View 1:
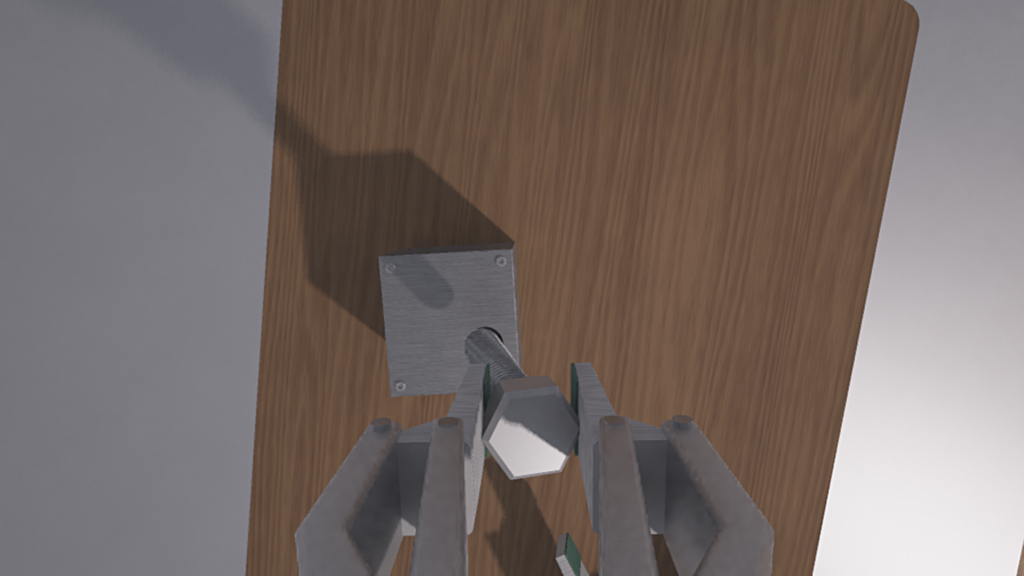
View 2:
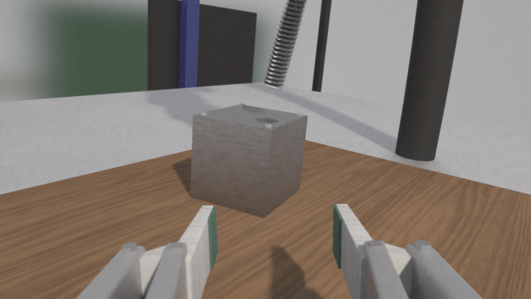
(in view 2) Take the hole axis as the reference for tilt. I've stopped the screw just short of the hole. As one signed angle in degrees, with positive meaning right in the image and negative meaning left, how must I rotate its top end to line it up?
-11°
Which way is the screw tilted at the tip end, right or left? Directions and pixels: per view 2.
Left
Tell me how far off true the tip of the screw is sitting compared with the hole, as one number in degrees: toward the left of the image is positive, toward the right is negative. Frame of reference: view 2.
11°
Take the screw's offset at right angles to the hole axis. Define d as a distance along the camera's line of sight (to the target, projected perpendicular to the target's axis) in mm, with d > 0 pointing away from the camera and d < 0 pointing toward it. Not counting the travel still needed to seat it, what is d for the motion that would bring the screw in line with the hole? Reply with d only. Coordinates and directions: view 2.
-5
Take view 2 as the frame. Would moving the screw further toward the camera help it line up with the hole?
Yes
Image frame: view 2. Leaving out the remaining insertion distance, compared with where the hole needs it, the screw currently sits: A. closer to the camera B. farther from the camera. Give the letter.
B
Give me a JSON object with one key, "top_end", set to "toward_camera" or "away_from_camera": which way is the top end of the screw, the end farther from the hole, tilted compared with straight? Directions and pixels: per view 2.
{"top_end": "toward_camera"}
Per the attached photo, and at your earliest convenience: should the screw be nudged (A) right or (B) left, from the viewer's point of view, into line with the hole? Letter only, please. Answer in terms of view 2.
B
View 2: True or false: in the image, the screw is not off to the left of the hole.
True
